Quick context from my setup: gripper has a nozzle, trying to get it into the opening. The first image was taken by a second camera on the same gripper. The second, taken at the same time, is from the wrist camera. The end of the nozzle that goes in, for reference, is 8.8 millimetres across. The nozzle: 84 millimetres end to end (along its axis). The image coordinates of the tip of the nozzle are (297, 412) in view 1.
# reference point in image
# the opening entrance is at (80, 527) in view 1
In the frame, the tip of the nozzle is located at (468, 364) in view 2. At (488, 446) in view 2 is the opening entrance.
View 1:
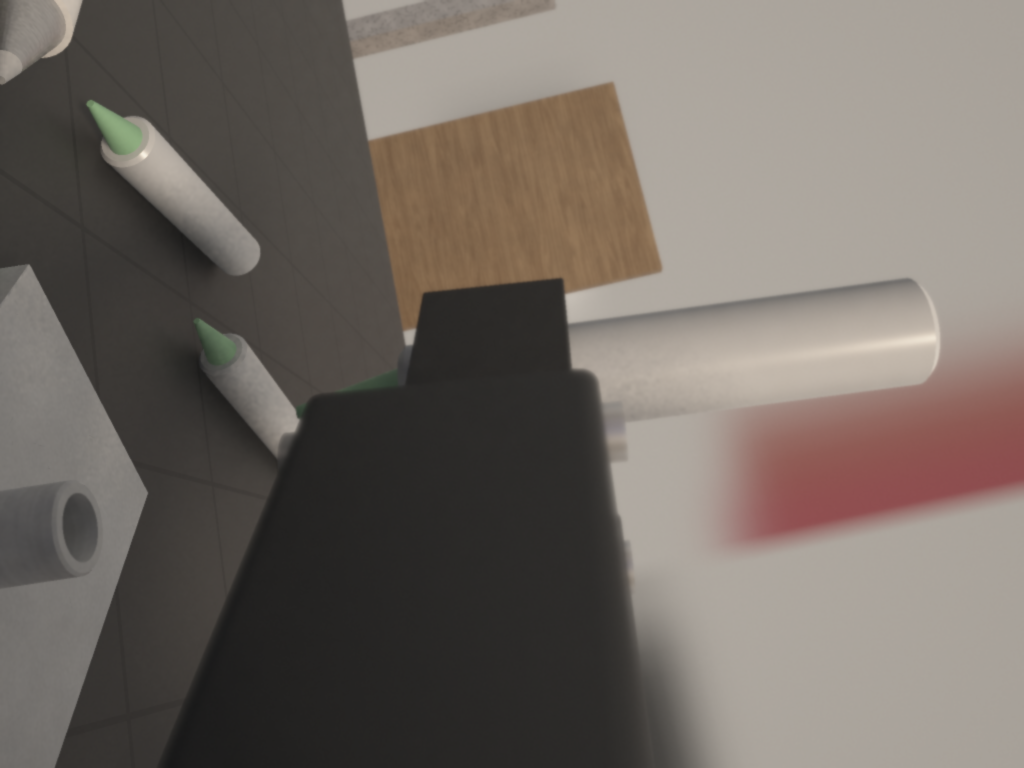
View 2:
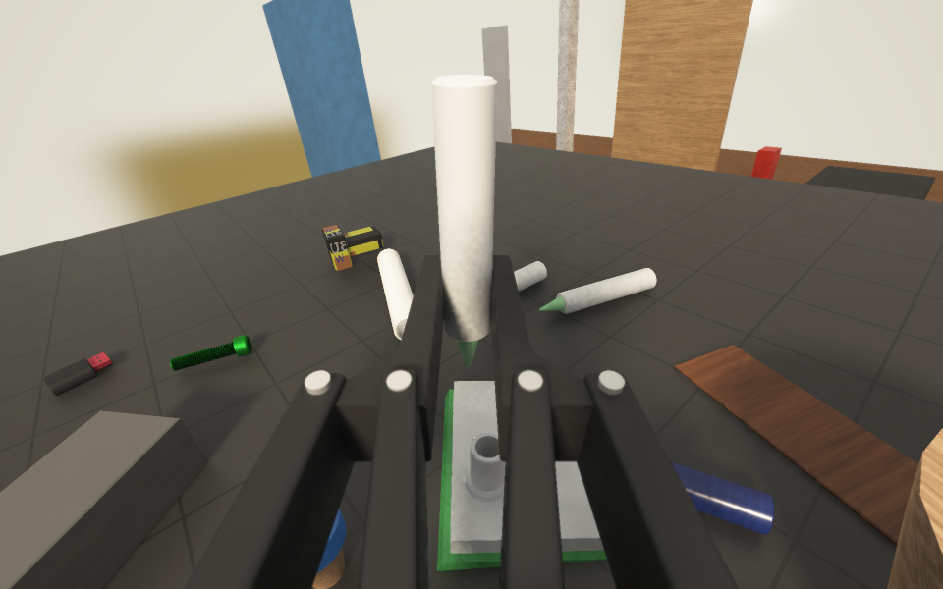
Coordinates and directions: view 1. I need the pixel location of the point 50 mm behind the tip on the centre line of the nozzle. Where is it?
(664, 364)
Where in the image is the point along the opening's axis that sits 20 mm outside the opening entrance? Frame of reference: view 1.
(230, 504)
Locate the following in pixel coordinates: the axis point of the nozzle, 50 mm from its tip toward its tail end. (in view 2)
(466, 223)
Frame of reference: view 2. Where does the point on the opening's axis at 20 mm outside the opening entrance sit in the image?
(490, 406)
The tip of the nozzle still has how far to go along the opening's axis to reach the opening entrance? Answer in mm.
30.1 mm
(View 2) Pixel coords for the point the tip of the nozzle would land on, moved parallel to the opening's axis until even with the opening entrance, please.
(468, 427)
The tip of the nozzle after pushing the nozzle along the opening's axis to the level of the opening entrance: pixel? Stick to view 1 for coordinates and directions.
(78, 445)
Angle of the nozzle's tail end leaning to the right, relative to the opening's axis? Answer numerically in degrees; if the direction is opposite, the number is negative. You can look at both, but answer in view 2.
0
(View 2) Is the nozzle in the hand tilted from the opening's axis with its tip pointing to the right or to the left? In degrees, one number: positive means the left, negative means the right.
0
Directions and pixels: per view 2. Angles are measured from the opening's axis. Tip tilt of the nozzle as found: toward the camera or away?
As found, the tip is tilted 2° away from the camera.
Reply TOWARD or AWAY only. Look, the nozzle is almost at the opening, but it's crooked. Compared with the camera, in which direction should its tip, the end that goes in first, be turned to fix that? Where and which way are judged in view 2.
TOWARD
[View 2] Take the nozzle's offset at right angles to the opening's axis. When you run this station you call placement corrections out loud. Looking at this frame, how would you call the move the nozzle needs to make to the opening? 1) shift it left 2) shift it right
2
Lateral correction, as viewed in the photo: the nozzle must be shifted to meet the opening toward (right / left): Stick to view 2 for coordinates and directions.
Right
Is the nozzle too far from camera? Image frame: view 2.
Yes
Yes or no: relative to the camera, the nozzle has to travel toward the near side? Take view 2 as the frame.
Yes
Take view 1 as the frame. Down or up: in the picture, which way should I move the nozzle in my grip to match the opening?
down
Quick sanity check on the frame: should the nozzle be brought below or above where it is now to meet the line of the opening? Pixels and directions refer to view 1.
Below
